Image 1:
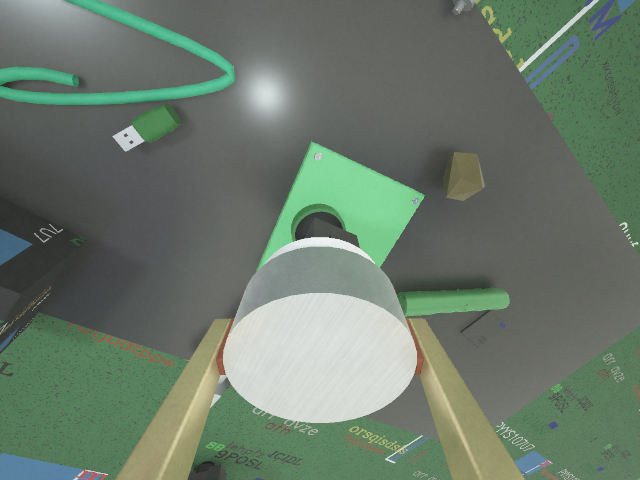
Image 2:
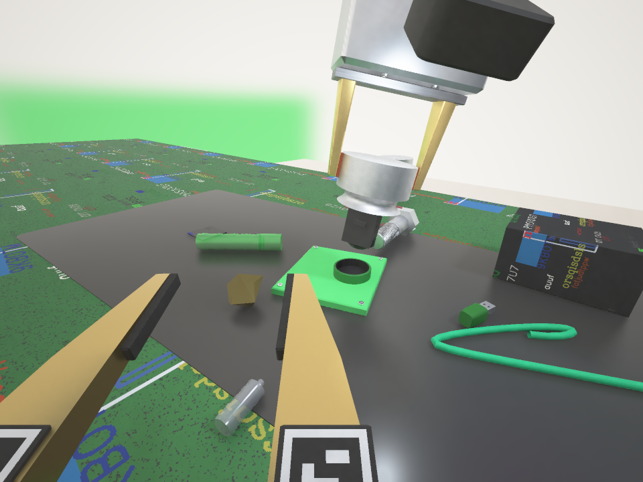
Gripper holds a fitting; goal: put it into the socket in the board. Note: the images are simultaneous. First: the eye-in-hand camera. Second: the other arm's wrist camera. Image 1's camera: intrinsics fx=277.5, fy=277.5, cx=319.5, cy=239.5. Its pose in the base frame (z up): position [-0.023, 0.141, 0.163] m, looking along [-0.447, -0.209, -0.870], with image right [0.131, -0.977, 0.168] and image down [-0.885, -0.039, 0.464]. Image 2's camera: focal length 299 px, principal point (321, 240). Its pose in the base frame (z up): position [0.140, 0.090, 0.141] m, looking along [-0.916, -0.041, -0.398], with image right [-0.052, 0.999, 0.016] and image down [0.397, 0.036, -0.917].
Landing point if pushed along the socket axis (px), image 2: (356, 267)
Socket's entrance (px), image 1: (319, 234)
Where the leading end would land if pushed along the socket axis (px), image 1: (314, 231)
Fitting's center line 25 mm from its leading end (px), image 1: (320, 275)
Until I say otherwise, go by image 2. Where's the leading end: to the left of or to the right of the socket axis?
Right
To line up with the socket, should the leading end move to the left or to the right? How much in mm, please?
3.7 mm left
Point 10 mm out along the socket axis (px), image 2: (353, 256)
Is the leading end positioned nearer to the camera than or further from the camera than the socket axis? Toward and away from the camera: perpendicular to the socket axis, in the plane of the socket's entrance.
Nearer
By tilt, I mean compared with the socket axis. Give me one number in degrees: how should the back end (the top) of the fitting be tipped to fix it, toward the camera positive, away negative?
+2°
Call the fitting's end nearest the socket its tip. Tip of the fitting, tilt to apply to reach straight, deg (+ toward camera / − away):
-2°
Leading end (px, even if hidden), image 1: (320, 248)
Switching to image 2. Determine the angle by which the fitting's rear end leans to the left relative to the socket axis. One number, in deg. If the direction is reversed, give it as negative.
-9
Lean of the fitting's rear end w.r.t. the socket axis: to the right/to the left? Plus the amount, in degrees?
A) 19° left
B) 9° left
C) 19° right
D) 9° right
D
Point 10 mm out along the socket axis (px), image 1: (322, 242)
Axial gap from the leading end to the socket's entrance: 21.0 mm
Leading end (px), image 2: (358, 245)
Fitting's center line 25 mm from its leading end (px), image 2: (365, 218)
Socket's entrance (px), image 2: (352, 266)
